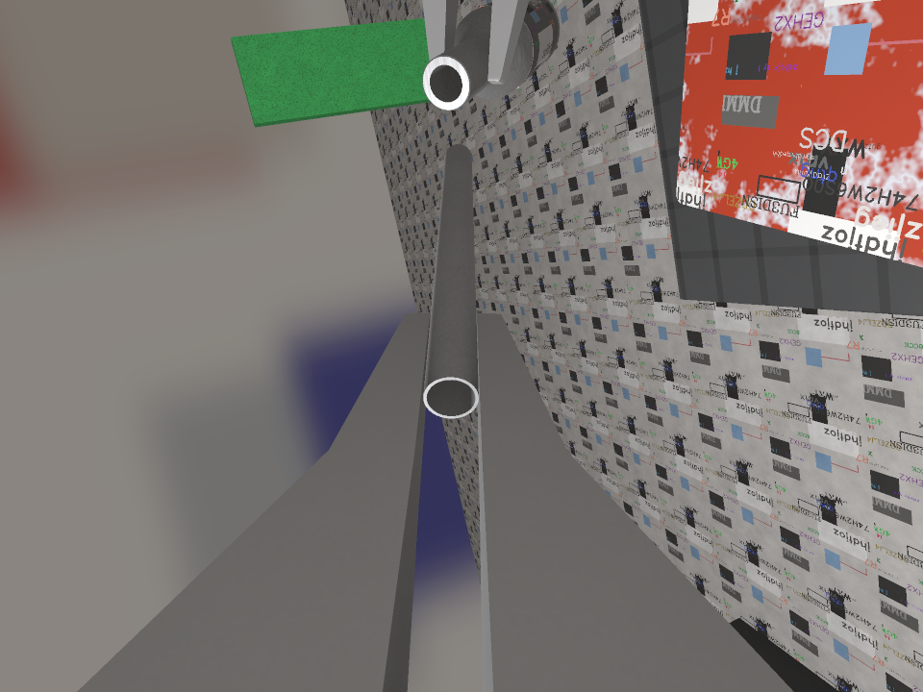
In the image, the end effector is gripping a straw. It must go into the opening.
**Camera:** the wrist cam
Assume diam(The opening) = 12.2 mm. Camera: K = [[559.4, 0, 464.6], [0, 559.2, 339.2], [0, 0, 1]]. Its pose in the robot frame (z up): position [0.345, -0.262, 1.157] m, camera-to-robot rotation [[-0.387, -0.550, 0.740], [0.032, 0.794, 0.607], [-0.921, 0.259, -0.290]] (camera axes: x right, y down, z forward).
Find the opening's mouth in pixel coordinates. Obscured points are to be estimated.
(445, 83)

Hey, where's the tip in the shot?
(458, 157)

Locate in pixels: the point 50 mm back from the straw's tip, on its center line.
(456, 213)

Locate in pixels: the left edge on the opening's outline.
(429, 82)

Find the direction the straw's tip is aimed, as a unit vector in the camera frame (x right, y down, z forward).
[0.00, -0.59, 0.81]

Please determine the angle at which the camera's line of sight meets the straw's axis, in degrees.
18.2 degrees

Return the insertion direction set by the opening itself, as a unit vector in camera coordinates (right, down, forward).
[0.34, -0.58, 0.74]

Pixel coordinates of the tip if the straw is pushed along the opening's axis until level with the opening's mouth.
(461, 154)

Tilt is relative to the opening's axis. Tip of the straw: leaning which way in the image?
Left

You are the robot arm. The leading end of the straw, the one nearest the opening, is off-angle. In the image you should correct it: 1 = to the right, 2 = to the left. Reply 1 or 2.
1

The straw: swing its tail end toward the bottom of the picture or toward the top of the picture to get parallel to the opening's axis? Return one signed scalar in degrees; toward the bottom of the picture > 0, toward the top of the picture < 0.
1.8

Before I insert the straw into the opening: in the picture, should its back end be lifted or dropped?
Dropped

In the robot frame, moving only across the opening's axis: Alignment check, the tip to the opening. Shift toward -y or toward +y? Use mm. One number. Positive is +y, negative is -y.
-24.1

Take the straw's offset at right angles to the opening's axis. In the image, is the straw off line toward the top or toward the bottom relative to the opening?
Toward the bottom

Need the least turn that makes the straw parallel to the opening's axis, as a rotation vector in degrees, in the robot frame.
[-1, 20, -1]

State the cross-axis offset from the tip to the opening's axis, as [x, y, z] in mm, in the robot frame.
[3.4, -24.1, 3.7]

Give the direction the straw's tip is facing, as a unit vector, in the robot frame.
[0.92, 0.02, -0.39]
